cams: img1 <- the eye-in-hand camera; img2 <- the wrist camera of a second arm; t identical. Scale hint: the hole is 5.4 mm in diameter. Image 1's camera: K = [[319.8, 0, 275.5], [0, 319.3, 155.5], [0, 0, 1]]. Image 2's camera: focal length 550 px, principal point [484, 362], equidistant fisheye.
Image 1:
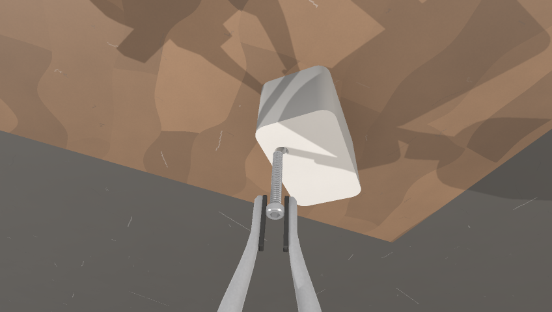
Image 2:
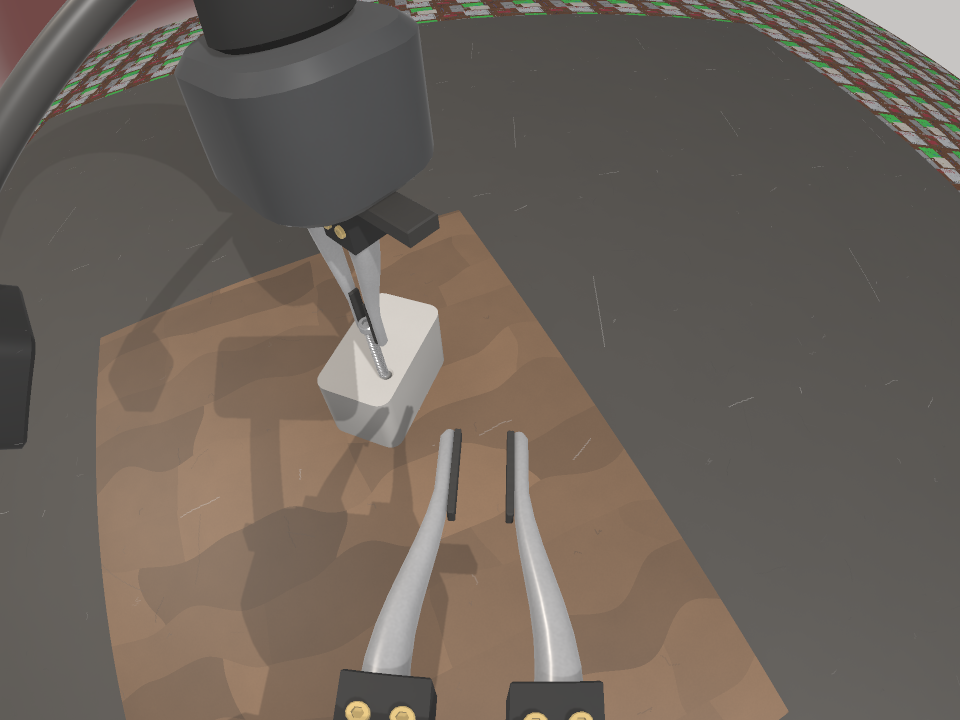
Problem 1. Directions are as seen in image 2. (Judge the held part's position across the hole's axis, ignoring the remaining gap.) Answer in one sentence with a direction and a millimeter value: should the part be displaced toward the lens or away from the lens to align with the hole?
It should be displaced 3 mm away from the lens.
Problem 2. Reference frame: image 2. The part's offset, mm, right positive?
-1 mm
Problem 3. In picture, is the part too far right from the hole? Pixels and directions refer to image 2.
No
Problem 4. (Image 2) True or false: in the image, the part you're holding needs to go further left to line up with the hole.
False
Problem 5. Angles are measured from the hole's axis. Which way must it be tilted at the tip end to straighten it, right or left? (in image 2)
left
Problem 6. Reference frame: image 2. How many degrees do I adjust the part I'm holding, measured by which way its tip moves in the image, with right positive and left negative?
-2°
